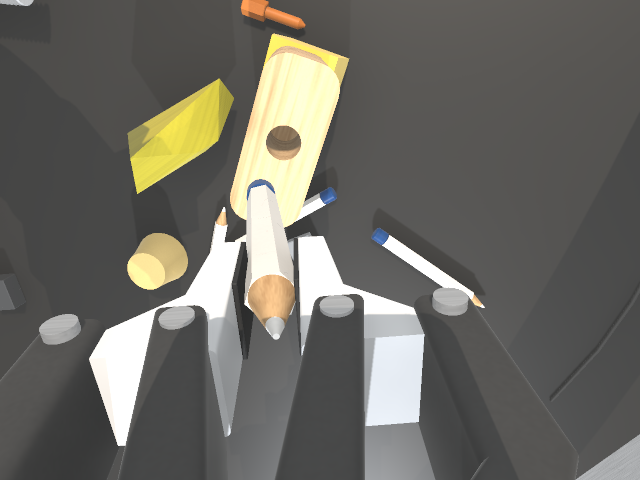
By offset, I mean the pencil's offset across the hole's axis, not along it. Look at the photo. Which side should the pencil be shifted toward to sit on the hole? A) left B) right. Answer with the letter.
B
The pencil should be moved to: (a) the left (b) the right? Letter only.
b
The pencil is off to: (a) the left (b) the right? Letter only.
a
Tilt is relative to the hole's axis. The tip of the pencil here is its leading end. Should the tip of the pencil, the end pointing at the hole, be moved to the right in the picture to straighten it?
Yes
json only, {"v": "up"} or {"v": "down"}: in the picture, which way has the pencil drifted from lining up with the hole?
{"v": "down"}
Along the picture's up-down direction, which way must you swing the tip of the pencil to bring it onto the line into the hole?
Upward
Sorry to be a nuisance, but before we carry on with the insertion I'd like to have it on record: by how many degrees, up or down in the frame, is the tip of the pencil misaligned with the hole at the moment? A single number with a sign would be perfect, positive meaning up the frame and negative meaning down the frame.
-7°
